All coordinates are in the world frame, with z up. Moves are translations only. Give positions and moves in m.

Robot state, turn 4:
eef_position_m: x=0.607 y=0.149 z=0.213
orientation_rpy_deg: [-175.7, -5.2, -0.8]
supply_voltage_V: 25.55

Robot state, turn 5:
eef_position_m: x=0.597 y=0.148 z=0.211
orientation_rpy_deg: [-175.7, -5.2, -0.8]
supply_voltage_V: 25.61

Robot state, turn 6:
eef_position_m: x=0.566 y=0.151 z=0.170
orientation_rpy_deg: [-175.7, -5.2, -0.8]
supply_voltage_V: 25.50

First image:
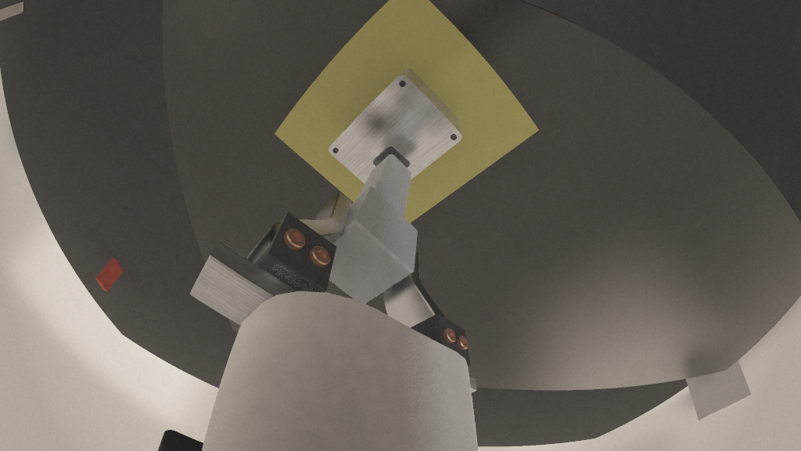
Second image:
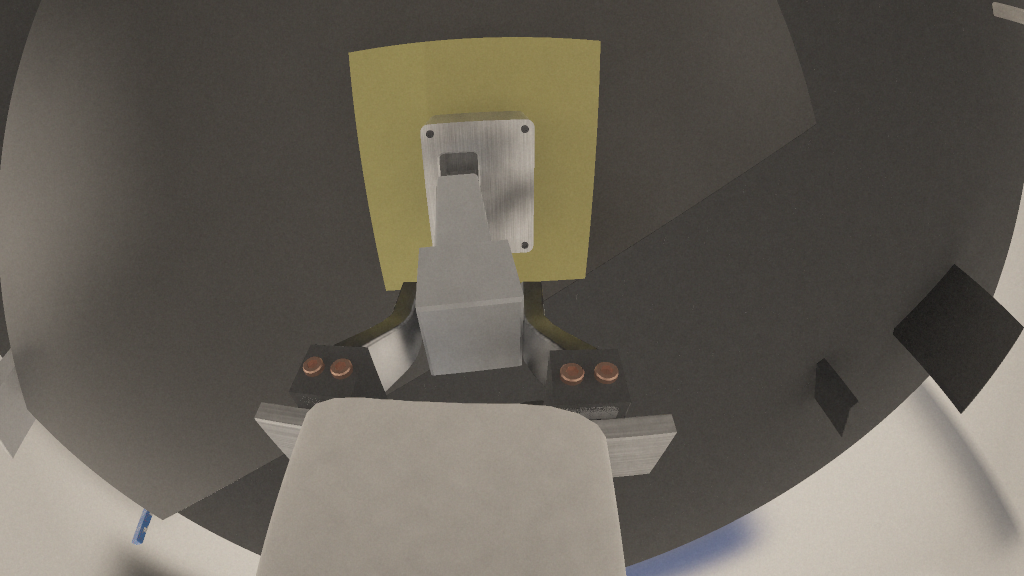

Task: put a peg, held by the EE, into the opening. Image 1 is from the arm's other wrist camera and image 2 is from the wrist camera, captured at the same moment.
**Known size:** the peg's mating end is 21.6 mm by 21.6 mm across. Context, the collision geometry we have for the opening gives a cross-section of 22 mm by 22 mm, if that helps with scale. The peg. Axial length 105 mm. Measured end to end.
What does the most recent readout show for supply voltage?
25.50 V

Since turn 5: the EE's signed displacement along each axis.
x=-0.031 y=0.003 z=-0.041
